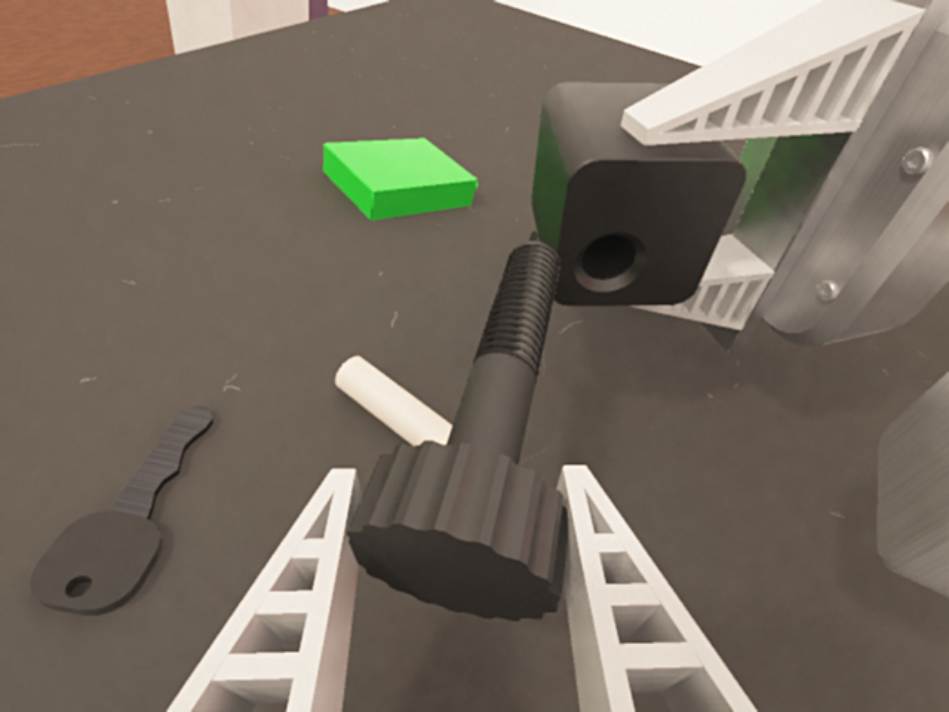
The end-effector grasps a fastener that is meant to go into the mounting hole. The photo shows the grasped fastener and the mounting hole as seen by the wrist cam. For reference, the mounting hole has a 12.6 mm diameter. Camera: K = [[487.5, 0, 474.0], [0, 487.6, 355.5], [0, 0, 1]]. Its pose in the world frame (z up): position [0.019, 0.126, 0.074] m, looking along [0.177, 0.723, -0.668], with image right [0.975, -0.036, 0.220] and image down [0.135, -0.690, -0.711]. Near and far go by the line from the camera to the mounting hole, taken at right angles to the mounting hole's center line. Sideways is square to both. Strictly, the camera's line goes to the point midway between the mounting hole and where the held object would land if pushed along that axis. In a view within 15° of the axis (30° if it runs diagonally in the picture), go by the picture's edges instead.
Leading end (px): [534, 262]
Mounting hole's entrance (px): [610, 263]
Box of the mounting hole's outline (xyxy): [582, 240, 637, 285]
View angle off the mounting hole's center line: 39°
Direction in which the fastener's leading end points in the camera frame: [0.24, -0.71, 0.66]
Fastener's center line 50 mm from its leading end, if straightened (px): [570, 456]
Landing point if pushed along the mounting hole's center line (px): [533, 257]
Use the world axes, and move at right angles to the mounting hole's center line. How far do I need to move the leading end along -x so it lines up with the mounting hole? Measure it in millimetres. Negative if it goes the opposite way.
-18
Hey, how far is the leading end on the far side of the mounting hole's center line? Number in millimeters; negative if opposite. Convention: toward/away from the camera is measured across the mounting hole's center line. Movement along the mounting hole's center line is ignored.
-8
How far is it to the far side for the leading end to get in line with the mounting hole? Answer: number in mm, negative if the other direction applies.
8
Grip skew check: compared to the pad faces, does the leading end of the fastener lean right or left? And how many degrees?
Right, 15°
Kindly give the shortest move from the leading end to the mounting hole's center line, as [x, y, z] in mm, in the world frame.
[18.0, 0.0, 1.9]
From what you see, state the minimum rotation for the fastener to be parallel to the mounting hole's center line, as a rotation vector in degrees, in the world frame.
[-4, -1, 15]
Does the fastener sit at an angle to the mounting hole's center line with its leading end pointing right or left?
Right
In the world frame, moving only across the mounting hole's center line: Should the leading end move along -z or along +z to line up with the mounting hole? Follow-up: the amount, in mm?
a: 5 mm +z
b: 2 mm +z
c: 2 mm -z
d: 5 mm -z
b
